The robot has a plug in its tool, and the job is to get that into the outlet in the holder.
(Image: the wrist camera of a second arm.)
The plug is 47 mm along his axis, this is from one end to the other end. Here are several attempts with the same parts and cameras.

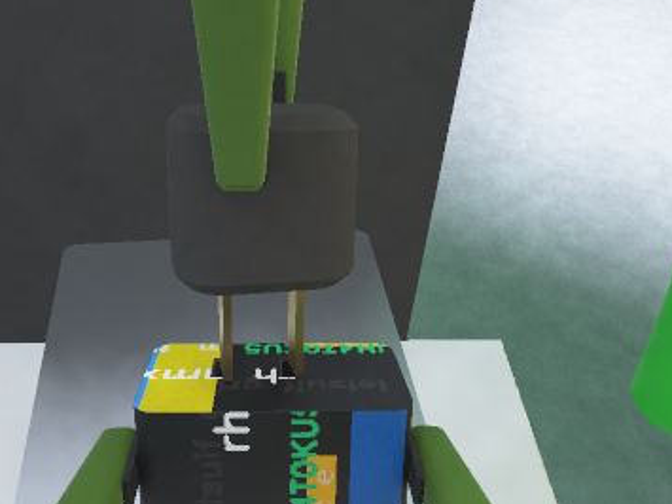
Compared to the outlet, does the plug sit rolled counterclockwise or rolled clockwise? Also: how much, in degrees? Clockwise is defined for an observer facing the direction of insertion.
counterclockwise, 11°
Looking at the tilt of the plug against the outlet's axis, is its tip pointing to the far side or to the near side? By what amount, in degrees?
0°
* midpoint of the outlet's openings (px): (255, 367)
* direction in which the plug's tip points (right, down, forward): [0.00, 0.95, 0.30]

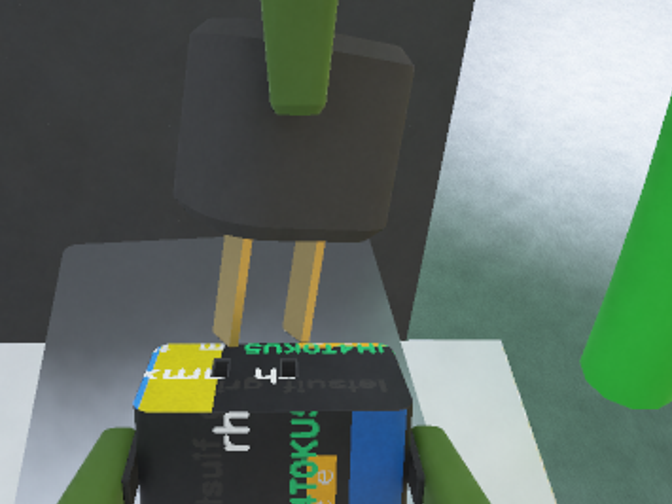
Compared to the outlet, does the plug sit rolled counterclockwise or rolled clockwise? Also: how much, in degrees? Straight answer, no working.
counterclockwise, 28°
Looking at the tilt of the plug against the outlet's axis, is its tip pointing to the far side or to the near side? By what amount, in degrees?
near side, 2°
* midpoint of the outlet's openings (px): (255, 367)
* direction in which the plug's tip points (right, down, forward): [-0.14, 0.96, 0.25]

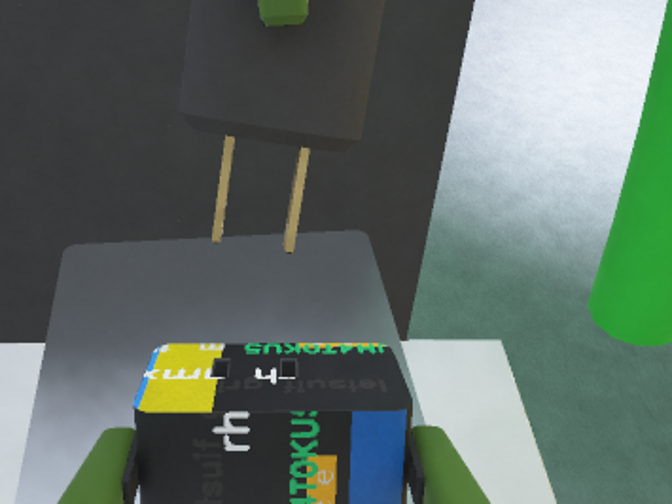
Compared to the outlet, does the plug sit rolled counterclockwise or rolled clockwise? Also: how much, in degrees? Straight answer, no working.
counterclockwise, 1°
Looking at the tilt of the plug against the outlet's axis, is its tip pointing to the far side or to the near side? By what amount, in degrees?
near side, 4°
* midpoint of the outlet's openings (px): (255, 367)
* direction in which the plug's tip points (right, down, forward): [-0.15, 0.96, 0.23]

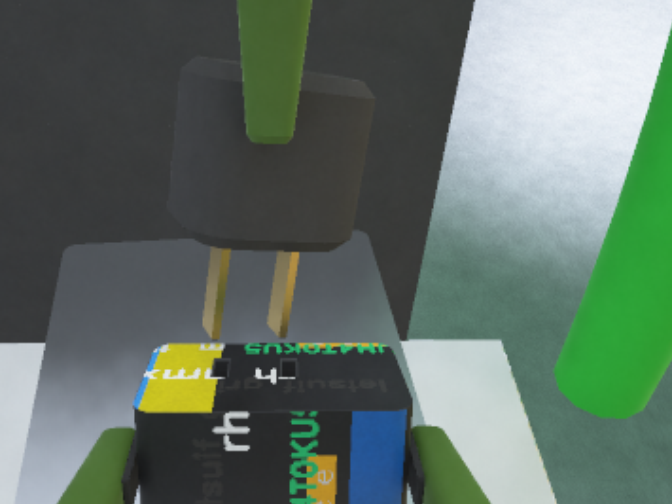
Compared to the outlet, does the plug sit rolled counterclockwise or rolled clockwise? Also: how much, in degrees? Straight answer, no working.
counterclockwise, 20°
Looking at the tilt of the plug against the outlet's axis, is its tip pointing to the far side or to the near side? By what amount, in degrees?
0°
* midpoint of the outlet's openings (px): (255, 367)
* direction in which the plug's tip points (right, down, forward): [-0.14, 0.95, 0.29]
